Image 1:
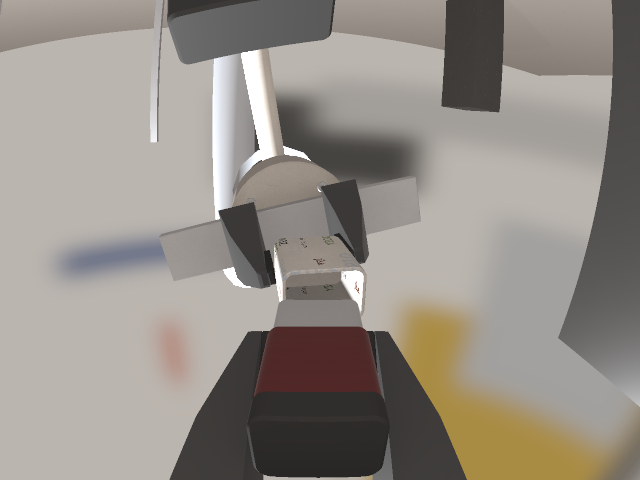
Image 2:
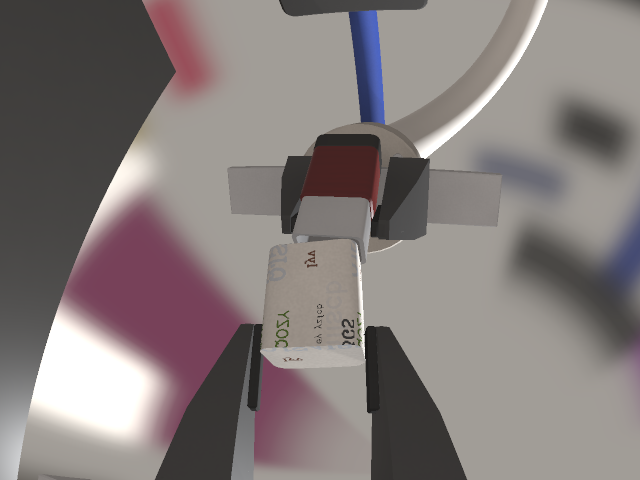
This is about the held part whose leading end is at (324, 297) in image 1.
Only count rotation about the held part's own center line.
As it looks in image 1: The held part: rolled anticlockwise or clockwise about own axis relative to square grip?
clockwise
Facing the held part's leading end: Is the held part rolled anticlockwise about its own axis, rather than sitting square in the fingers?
no
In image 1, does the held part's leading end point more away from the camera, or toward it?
toward
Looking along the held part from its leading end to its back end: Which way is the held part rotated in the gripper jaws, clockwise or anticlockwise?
clockwise
